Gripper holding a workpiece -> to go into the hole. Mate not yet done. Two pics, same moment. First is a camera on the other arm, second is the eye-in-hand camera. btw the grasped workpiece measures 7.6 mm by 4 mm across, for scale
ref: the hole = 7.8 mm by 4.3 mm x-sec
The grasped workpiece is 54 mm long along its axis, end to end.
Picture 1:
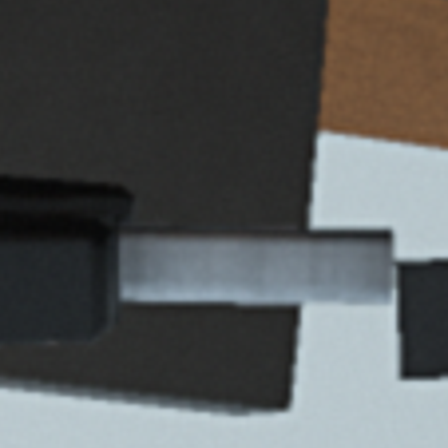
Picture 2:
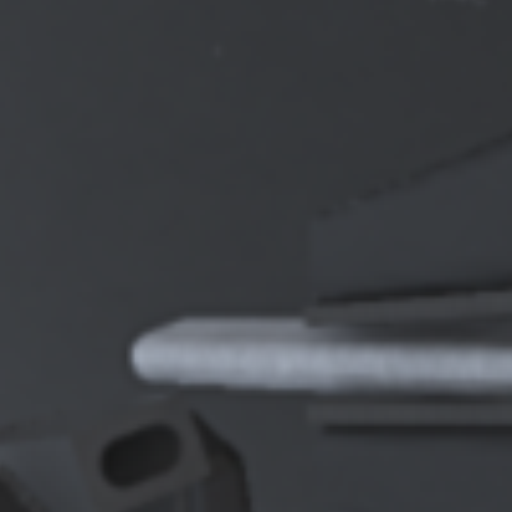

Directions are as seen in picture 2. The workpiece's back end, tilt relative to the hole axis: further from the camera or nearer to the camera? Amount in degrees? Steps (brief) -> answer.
Tip at [171, 350]
30 mm back along its center line: [388, 356]
If it were straight, that would be at [351, 312]
The difference has a component of 33.1 px further from the camera
At about 12.1 px/mm, that's 33.1 / 12.1 = 2.7 mm
Its back end leans asin(2.7 / 30) = 5° that way, so its tip points nearer to the camera
Answer: Further, 5°
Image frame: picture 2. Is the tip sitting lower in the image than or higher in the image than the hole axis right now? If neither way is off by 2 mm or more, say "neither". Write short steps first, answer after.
Tip at [171, 350], hole at [141, 455]
Gap along the axis ≈ 1.0 mm
Pushed straight in, it lands at [166, 351]
Its miss has a component of 99.5 px toward the top of the picture
Scale that way ≈ 12.04 px/mm
Offset = 99.5 / 12.04 = 8.3 mm
Answer: Higher
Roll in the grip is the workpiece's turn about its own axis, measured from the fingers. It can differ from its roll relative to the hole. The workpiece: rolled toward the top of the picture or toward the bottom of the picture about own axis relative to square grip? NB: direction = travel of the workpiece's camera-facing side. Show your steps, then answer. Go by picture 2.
Across its tip, its midline runs from [165, 327] to [178, 372]
Square in the fingers, that would run from [171, 326] to [172, 374]
So it's rolled about 17° toward the bottom of the picture
Answer: Down
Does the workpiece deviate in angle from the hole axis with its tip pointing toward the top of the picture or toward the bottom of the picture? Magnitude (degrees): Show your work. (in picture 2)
Tip at [171, 350]
30 mm back along its center line: [388, 356]
If it were straight, that would be at [351, 312]
The difference has a component of 48.8 px toward the bottom of the picture
At about 14.32 px/mm, that's 48.8 / 14.32 = 3.4 mm
Its back end leans asin(3.4 / 30) = 7° that way, so its tip points toward the top of the picture
Answer: Up, 7°
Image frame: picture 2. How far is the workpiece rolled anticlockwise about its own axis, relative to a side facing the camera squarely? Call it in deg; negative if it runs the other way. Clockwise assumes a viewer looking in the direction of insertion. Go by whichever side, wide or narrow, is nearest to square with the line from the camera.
20
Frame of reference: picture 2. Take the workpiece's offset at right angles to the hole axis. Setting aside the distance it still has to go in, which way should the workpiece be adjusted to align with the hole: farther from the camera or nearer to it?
Nearer
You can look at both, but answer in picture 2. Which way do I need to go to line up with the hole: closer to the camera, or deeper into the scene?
Closer to the camera.
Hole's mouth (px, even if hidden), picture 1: [399, 320]
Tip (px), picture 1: [392, 266]
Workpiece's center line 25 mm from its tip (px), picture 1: [141, 262]
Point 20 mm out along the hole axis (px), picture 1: [192, 330]
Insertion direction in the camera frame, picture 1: [0.96, -0.05, -0.29]
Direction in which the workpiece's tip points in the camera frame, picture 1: [0.99, 0.02, -0.17]
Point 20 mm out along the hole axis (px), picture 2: [251, 445]
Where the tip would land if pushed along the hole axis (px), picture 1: [401, 266]
